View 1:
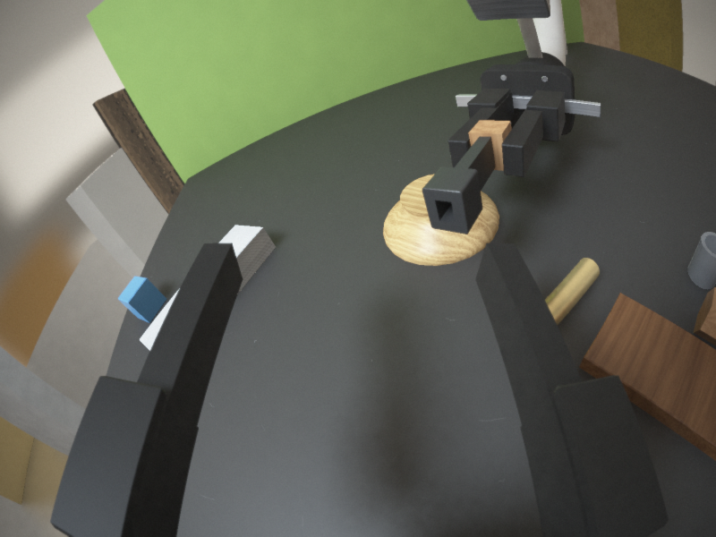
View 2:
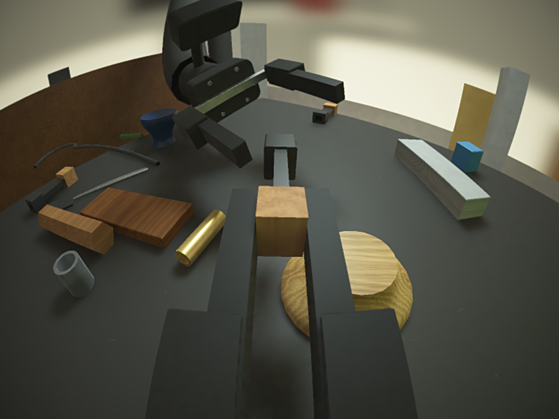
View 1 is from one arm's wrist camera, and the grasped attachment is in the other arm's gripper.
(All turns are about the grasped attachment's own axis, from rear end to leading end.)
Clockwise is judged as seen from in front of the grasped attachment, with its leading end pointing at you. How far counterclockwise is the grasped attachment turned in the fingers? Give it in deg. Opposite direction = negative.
+2

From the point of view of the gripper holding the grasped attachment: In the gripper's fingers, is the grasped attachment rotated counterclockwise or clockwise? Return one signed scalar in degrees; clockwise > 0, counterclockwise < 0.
+2
